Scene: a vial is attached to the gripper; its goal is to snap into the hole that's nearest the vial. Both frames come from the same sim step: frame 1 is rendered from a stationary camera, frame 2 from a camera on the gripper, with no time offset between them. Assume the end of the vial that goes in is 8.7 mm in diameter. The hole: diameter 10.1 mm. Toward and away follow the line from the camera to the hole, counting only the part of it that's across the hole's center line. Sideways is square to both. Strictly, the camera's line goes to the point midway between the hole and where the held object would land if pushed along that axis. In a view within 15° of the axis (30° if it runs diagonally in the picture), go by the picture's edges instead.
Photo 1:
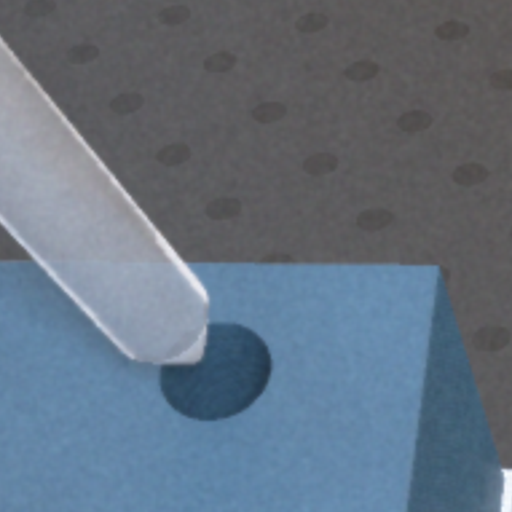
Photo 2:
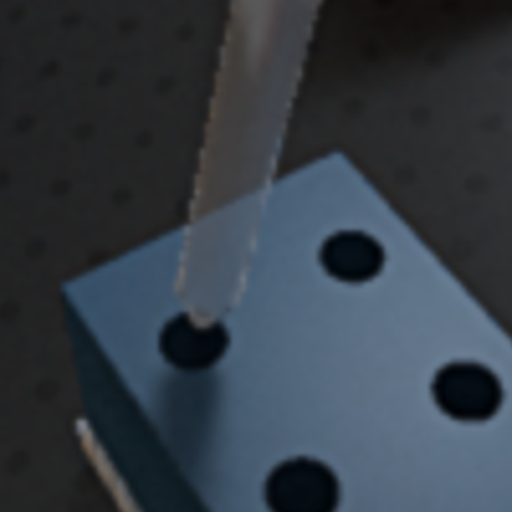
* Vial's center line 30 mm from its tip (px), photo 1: (51, 191)

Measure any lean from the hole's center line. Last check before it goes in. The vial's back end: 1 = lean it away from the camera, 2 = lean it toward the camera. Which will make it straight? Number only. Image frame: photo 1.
1

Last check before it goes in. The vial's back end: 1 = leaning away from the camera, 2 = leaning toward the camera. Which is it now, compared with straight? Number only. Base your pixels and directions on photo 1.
2
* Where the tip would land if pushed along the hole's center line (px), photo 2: (202, 340)
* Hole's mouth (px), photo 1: (215, 371)
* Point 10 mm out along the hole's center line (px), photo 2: (191, 299)

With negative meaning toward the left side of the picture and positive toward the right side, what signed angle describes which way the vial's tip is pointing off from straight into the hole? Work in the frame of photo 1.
+8°

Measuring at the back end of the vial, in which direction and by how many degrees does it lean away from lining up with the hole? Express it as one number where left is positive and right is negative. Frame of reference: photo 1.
+8°
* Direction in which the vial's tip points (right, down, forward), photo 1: [0.18, 0.31, 0.93]
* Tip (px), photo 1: (191, 351)
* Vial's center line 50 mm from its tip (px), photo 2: (261, 62)
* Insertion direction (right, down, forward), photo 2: [-0.04, 0.66, 0.75]
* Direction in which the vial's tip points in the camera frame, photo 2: [-0.19, 0.66, 0.72]
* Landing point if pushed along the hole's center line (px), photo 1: (205, 380)
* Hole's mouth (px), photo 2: (193, 340)
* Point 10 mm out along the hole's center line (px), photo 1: (185, 309)
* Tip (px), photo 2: (201, 321)

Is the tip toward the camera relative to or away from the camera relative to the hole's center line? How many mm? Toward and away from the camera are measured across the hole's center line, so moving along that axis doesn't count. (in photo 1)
0 mm
